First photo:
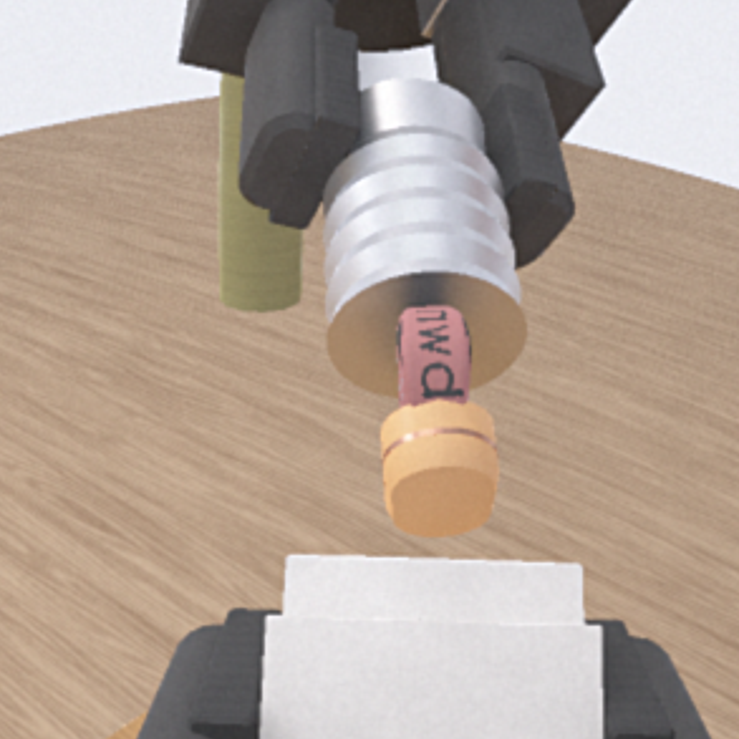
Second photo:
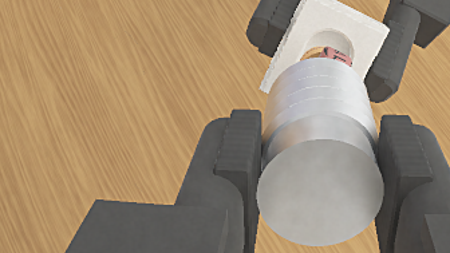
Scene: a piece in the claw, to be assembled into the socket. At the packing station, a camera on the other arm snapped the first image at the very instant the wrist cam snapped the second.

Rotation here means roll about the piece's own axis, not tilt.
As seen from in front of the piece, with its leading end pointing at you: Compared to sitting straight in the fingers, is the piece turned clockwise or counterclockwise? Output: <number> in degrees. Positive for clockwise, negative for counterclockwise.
-25.3
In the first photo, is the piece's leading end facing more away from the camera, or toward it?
toward
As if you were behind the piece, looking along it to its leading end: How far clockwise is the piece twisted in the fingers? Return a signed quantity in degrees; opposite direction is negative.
25.3
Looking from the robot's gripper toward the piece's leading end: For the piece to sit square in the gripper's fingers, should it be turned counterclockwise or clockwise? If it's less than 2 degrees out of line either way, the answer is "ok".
counterclockwise
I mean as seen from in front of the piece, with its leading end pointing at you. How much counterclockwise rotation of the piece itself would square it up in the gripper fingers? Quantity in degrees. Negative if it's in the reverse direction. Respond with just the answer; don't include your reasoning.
-25.3
